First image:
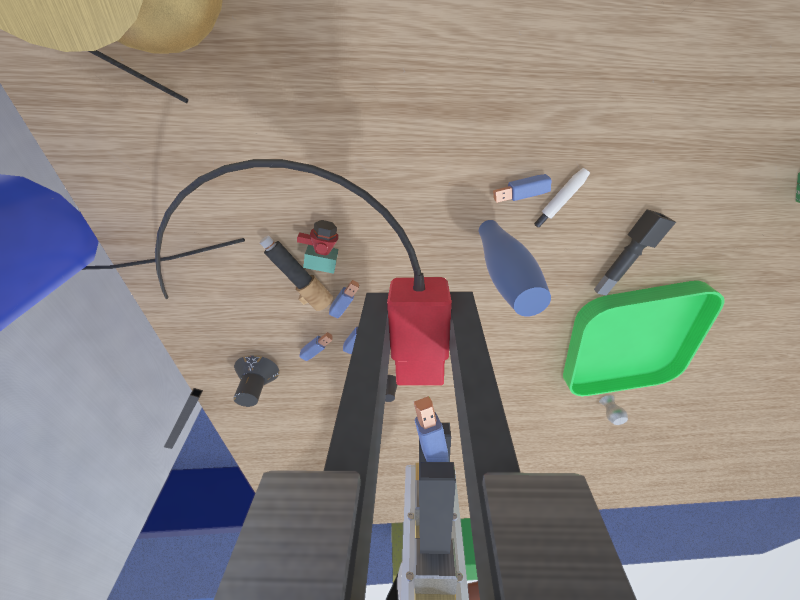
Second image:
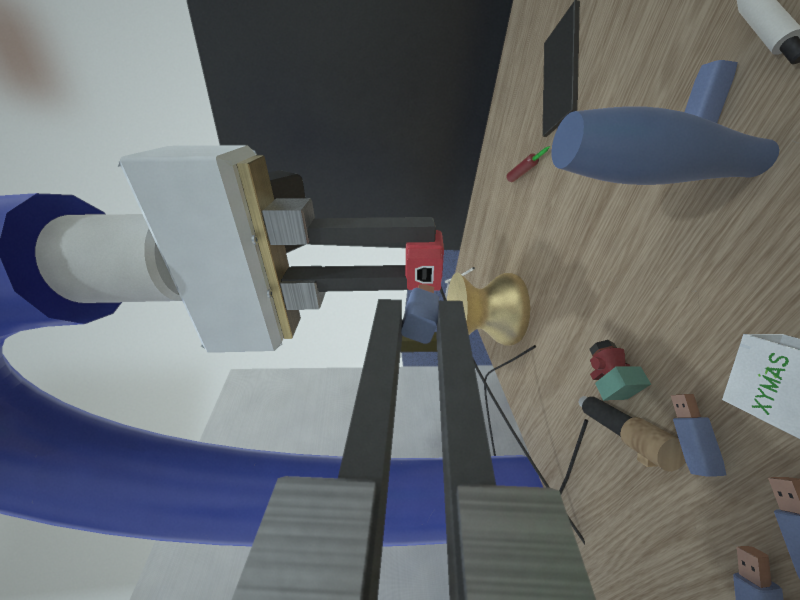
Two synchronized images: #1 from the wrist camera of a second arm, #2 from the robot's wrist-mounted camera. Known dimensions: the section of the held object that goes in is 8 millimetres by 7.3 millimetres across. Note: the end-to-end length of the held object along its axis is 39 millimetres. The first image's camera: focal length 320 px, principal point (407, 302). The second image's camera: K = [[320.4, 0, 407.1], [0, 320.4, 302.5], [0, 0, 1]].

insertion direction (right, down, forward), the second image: [0.04, -0.55, 0.84]

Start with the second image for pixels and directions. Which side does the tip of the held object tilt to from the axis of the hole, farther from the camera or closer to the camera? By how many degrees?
farther, 10°

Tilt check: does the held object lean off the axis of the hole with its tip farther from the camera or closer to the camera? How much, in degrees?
farther, 10°
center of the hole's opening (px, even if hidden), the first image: (419, 369)
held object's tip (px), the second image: (424, 291)
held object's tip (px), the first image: (423, 403)
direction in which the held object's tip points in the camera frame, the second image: [0.10, -0.39, 0.91]
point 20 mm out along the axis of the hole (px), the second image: (424, 294)
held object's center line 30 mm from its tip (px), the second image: (420, 318)
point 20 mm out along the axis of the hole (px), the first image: (420, 402)

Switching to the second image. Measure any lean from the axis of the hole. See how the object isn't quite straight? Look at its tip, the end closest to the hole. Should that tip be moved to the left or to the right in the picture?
Left

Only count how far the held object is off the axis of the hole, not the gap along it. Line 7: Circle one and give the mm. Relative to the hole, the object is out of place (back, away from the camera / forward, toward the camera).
Forward, toward the camera, 1.6 mm

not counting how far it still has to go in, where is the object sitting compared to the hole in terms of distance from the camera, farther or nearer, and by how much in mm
nearer, 1.6 mm
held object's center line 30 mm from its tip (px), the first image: (434, 448)
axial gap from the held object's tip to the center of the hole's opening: 20.4 mm
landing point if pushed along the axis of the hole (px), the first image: (423, 369)
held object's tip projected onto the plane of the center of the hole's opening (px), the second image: (424, 272)

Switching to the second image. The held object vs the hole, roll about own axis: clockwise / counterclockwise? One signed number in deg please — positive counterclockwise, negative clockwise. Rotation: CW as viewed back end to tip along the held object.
-18

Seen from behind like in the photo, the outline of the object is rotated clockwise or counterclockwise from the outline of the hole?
clockwise
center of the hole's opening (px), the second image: (424, 274)
